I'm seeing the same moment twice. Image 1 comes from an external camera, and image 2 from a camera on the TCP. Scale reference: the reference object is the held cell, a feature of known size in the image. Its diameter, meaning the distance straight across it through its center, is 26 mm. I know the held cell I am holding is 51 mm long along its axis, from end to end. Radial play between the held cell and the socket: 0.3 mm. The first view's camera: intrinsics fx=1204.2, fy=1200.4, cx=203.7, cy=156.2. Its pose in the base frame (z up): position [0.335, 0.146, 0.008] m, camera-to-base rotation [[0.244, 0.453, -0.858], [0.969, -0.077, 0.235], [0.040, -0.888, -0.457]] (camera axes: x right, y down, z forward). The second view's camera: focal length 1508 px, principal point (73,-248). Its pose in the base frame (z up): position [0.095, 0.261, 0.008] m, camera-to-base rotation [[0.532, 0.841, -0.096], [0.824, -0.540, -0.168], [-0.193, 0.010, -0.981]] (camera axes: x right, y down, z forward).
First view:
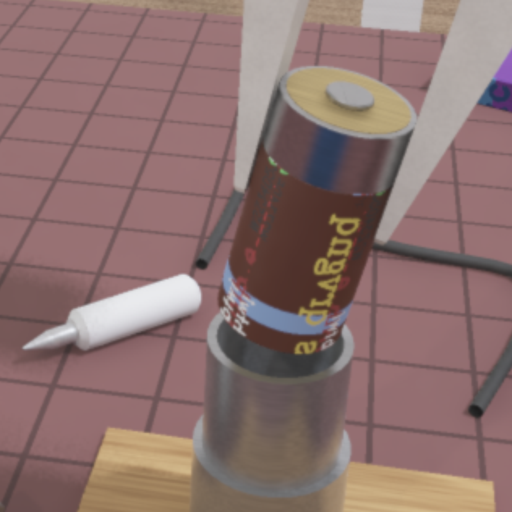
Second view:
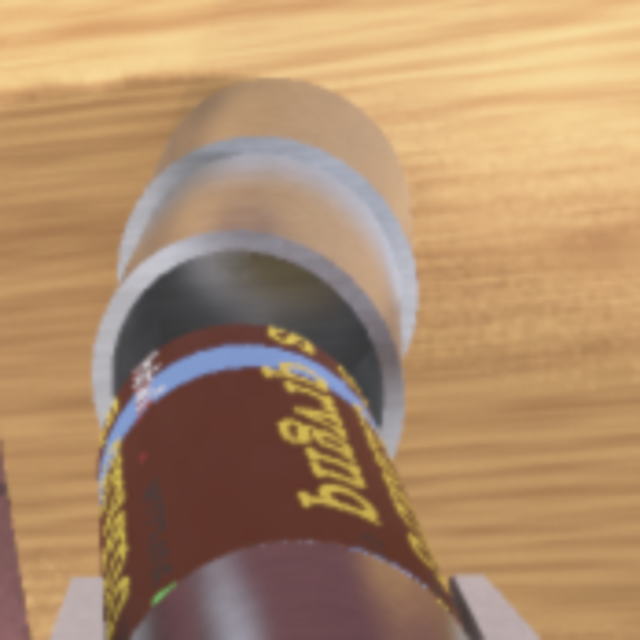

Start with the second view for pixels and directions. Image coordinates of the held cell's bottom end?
(239,463)

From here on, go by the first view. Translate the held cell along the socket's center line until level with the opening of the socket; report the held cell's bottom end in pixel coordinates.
(276,347)

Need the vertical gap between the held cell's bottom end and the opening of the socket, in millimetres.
8.8 mm

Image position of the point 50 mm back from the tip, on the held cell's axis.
(348,99)

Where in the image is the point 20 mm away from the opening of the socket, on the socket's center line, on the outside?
(287,256)

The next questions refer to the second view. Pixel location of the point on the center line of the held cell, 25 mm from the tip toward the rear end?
(274,622)

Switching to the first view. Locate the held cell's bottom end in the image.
(279,312)

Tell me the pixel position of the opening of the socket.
(280,338)

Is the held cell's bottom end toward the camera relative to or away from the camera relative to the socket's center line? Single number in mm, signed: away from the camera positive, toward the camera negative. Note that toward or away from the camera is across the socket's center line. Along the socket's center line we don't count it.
-3.3

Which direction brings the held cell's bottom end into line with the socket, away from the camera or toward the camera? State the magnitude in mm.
Away, 3.3 mm

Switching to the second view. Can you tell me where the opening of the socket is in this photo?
(245,386)

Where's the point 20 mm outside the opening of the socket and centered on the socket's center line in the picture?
(226,486)

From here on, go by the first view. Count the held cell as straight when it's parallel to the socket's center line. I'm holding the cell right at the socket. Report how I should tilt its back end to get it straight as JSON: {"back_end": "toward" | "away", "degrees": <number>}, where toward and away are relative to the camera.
{"back_end": "away", "degrees": 2.3}

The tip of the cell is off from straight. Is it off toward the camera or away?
away

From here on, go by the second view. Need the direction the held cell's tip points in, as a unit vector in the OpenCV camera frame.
[0.00, -0.01, 1.00]

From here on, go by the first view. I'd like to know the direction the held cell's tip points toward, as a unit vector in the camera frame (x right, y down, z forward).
[-0.22, 0.84, 0.50]

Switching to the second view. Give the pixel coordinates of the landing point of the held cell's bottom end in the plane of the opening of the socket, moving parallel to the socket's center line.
(246,421)

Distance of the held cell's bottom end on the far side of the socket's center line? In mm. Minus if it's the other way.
3.3

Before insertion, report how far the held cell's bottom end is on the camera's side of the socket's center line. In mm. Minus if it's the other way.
-3.3
